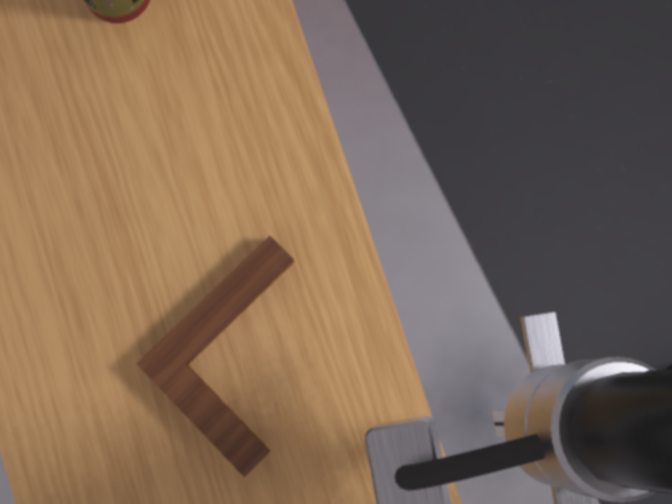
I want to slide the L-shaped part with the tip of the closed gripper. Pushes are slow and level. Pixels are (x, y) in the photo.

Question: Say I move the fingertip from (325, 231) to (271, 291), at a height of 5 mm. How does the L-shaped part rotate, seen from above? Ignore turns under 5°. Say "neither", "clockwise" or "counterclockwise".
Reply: neither
